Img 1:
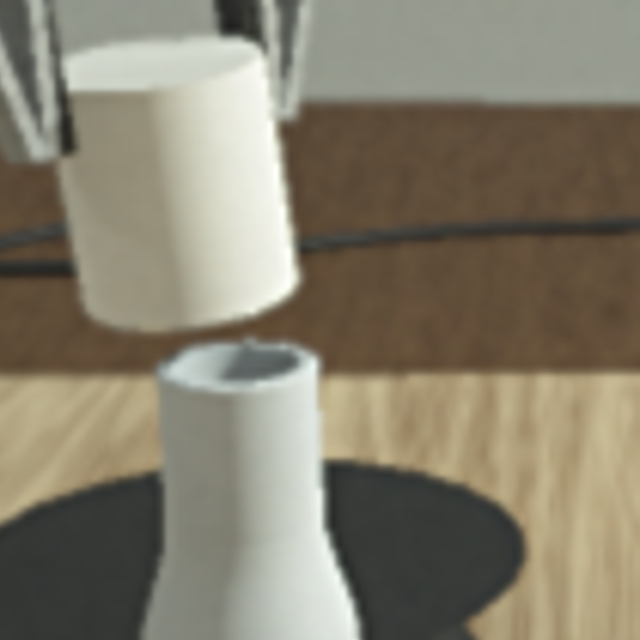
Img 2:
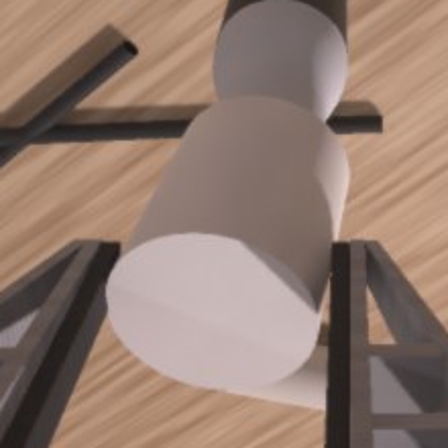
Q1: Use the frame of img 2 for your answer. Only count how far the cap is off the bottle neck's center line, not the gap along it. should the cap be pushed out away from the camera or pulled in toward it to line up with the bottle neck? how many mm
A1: pushed out away from the camera, 8 mm
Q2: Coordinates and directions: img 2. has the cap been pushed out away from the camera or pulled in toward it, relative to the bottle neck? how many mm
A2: pulled in toward the camera, 8 mm
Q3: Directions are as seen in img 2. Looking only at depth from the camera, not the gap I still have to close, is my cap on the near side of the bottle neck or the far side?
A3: It's on the near side.
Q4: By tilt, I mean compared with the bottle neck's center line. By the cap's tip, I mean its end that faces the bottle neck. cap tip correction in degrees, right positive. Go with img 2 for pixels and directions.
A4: -7
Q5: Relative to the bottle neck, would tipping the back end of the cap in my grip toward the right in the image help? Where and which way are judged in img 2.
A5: Yes
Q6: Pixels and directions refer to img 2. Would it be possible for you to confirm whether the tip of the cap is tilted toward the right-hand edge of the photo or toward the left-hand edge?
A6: It is tilted toward the right-hand edge.
